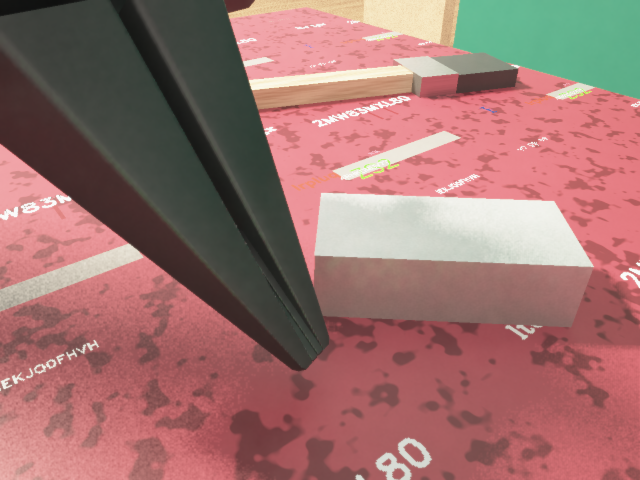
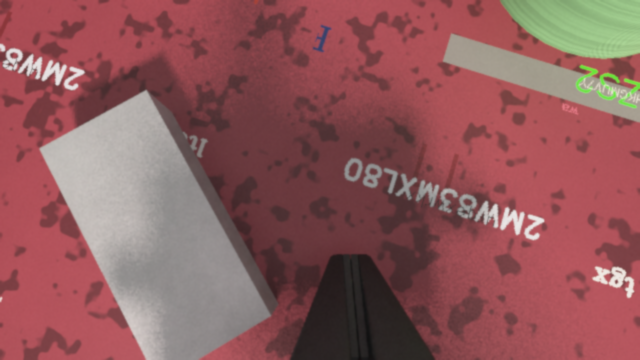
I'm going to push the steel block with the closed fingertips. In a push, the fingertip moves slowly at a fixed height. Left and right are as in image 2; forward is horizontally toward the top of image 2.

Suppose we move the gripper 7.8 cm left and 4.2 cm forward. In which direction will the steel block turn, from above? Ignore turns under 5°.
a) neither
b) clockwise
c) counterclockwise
c

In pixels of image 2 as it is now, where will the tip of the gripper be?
[117, 131]

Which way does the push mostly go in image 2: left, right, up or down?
left
